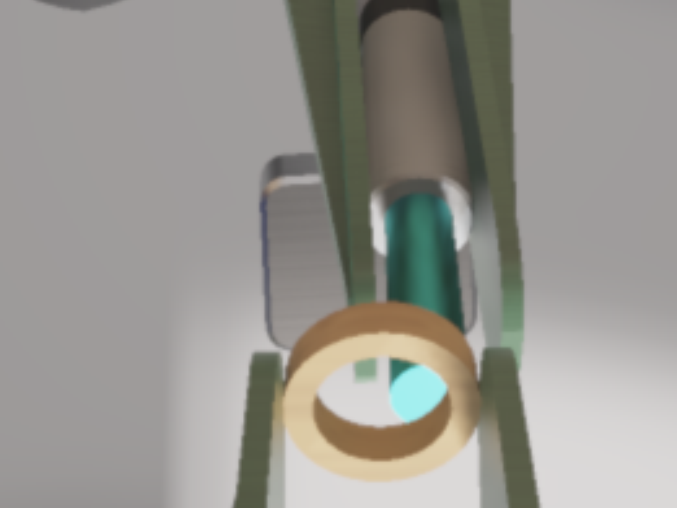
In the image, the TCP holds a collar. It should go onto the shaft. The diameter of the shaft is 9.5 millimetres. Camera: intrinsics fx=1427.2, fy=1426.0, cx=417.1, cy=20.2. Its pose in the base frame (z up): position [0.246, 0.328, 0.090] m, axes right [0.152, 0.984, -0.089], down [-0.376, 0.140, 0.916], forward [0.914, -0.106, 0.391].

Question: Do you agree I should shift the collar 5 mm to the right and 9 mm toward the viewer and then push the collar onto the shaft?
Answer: No. That move goes the wrong way. Shift the collar 5 mm to the right and 9 mm away from the viewer. Then slide it straight on.
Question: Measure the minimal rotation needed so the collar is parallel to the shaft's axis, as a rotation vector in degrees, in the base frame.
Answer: [0, 0, 0]
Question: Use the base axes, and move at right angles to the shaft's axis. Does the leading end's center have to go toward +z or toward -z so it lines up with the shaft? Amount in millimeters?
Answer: 9 mm +z
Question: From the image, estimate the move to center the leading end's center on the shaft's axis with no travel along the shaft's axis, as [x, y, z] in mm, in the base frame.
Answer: [2.1, 6.2, 8.7]
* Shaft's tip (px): (431, 396)
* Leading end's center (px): (381, 375)
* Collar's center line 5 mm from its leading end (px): (382, 408)
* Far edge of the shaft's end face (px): (432, 426)
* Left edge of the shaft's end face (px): (389, 398)
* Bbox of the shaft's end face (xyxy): [390, 365, 471, 426]
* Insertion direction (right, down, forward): [-0.04, -0.48, 0.88]
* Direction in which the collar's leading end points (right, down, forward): [-0.04, -0.48, 0.88]
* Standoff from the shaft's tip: 7 mm
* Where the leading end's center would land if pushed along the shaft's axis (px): (380, 335)
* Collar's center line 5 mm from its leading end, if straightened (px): (382, 408)
